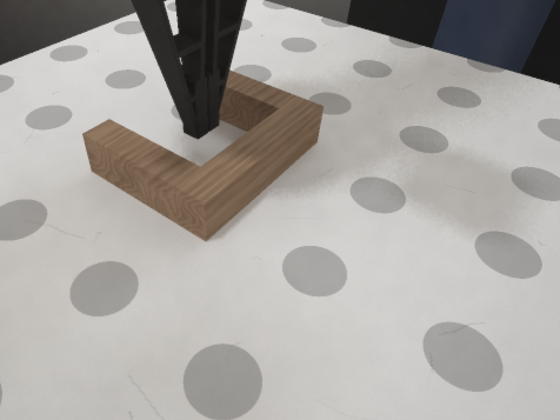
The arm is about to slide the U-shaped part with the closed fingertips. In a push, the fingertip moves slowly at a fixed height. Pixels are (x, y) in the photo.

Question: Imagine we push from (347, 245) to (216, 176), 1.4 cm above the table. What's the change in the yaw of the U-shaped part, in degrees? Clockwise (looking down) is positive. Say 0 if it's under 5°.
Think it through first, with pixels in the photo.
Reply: In the photo, it goes mostly left.
The center of mass is at (222, 144). Projected to the push's height, it's at (222, 137).
The push's line passes below the center of mass.
Pushing left, below the center of mass, turns it clockwise.
Answer: 10
